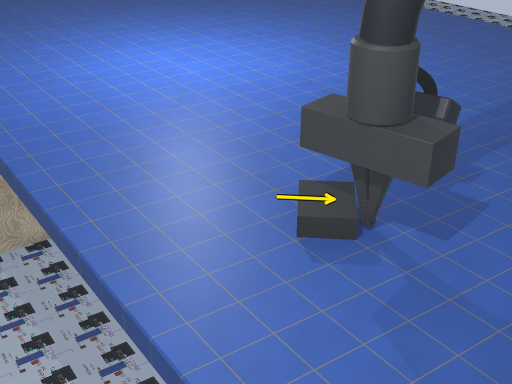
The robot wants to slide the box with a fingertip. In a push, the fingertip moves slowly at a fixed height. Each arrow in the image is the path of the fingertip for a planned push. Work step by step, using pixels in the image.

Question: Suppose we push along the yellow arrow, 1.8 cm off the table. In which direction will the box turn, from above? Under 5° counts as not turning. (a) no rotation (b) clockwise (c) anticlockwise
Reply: Center of mass: [326, 208]
Path: [277, 196] to [334, 199]
Looking along the push, its line passes 1.0 cm left of the center of mass.
Pushing on the left turns it clockwise.
Answer: b
